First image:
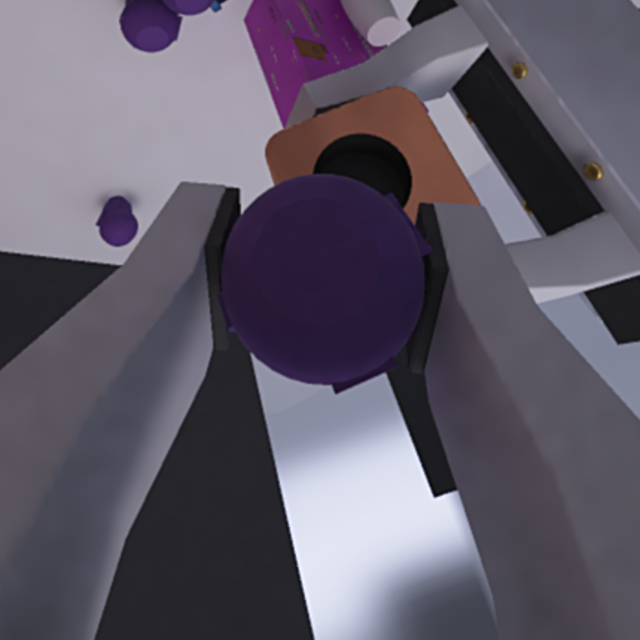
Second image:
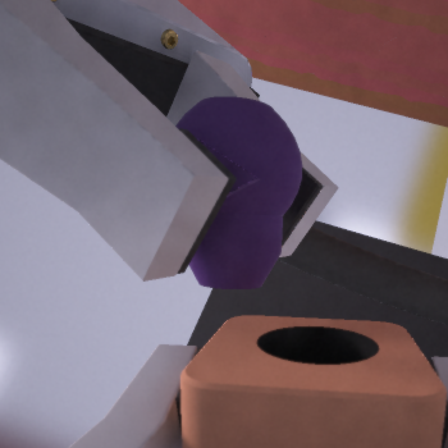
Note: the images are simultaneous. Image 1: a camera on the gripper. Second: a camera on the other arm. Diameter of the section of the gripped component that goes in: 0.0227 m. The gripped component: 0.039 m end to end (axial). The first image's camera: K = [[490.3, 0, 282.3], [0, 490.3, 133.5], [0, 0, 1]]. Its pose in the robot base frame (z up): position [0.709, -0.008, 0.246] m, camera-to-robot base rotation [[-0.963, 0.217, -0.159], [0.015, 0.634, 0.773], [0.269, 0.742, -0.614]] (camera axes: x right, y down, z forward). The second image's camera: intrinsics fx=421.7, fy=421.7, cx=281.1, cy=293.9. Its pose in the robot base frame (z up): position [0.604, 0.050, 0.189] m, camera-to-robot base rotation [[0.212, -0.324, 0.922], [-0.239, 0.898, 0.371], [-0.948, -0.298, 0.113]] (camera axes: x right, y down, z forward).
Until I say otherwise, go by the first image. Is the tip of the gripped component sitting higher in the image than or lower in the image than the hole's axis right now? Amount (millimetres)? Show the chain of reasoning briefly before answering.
Tip at (328, 291), hole at (361, 178)
Gap along the axis ≈ 7.2 mm
Pushed straight in, it lands at (328, 294)
Its miss has a component of 115.5 px down in the image
Scale that way ≈ 4.51 px/mm
Offset = 115.5 / 4.51 = 25.6 mm
Answer: Lower, 25.6 mm
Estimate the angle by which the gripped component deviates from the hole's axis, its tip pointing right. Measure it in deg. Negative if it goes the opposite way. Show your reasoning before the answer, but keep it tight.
Tip at (328, 291)
30 mm back along its center line: (319, 269)
If it were straight, that would be at (329, 270)
The difference has a component of 9.8 px left
At about 7.01 px/mm, that's 9.8 / 7.01 = 1.4 mm
Its rear end leans asin(1.4 / 30) = 3° that way, so its tip points right
Answer: 3
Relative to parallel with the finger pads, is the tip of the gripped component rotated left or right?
Right
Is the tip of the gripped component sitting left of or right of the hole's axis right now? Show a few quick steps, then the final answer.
Tip at (328, 291), hole at (361, 178)
Gap along the axis ≈ 7.2 mm
Pushed straight in, it lands at (328, 294)
Its miss has a component of 39.5 px left
Scale that way ≈ 4.53 px/mm
Offset = 39.5 / 4.53 = 8.7 mm
Answer: Left
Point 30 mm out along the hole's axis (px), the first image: (373, 125)
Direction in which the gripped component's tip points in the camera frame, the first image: [0.13, 0.40, 0.91]
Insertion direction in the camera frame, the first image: [0.08, 0.40, 0.92]
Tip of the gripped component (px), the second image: (230, 284)
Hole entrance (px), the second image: (317, 342)
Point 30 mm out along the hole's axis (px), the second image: (324, 178)
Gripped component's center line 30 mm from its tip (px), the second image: (234, 149)
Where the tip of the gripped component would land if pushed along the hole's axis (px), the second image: (230, 314)
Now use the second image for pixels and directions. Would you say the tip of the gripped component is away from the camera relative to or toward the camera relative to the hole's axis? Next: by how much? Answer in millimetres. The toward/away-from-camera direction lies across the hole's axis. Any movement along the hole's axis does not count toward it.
Away, 20.0 mm
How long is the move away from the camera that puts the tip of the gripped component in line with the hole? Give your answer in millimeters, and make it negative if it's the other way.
-20.0
